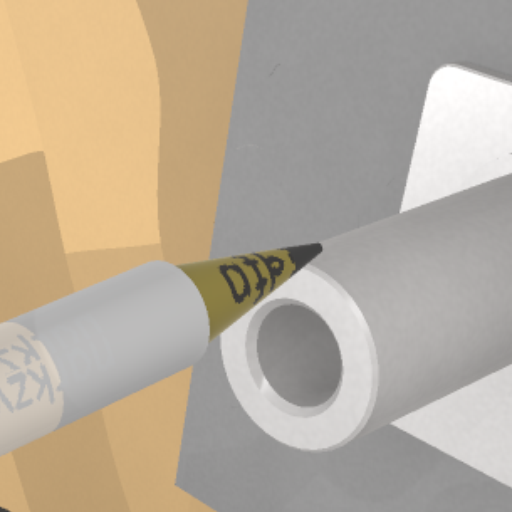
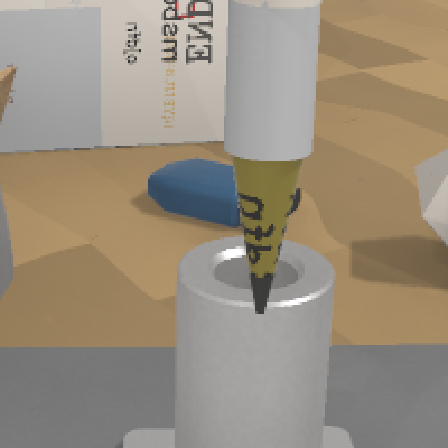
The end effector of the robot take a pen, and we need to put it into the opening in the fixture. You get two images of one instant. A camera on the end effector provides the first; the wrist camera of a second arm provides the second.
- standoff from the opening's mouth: 0.2 mm
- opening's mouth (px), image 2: x=256, y=267
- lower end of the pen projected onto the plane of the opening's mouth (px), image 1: x=319, y=247
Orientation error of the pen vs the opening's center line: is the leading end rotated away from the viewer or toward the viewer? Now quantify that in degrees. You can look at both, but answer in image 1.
3° toward
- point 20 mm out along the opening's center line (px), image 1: x=141, y=422
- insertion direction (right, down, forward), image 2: [-0.04, 0.89, 0.45]
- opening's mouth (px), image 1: x=292, y=358
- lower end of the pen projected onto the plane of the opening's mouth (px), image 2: x=260, y=313
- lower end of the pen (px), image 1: x=318, y=247
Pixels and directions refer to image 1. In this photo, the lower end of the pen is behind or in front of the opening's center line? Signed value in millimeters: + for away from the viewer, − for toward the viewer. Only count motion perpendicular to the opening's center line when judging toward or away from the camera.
-7.8
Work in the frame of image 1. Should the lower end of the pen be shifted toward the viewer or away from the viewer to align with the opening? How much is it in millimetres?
7.8 mm away
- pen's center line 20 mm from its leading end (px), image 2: x=268, y=137
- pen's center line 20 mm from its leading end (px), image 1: x=157, y=319
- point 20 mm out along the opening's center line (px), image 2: x=263, y=107
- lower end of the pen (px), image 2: x=260, y=312
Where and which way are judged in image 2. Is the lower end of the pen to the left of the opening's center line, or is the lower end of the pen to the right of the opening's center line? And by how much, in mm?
0.7 mm right
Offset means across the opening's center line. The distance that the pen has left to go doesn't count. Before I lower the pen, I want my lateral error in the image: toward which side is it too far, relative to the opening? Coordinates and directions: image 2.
The right.
